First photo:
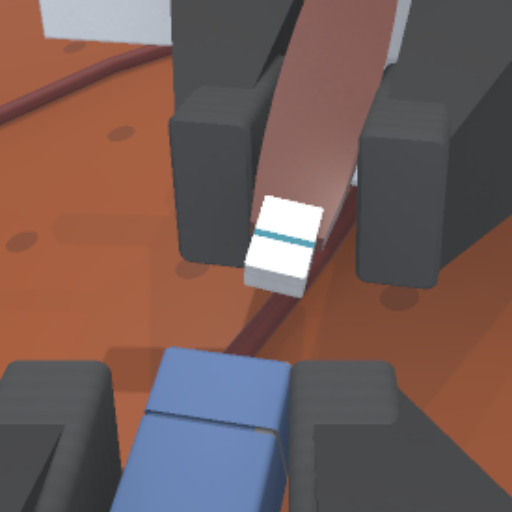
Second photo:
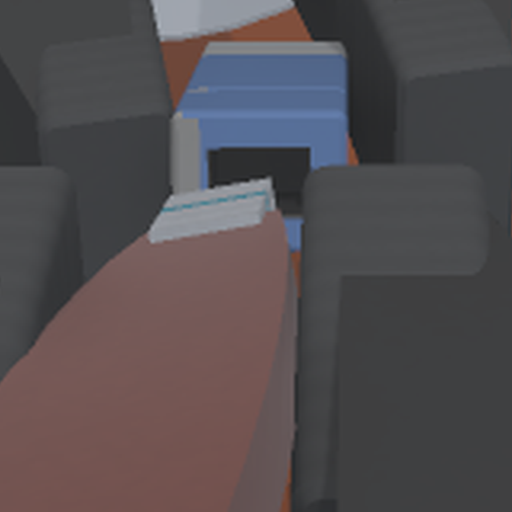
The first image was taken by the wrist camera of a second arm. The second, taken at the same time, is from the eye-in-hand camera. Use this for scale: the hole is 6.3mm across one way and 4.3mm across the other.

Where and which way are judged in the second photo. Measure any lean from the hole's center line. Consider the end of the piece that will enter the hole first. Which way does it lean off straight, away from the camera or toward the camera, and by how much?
Away from the camera, 3°
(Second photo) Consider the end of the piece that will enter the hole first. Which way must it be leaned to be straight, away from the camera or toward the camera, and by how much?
Toward the camera, 3°
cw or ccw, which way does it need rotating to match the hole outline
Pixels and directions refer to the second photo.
cw
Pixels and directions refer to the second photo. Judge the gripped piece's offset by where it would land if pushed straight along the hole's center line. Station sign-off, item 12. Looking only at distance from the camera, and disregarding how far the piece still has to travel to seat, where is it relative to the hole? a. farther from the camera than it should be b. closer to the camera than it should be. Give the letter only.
b
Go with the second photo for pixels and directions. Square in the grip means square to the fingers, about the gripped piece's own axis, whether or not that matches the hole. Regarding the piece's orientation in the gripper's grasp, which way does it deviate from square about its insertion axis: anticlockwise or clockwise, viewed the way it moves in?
Anticlockwise
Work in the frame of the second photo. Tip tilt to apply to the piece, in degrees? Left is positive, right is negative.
+2°
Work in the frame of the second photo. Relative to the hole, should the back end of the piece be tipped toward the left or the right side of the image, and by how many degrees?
Toward the right side, 2 degrees
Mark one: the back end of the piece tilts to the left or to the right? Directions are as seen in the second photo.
left
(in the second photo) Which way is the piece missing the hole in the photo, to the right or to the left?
It's missing it to the left.
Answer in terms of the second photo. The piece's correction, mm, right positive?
1.4 mm
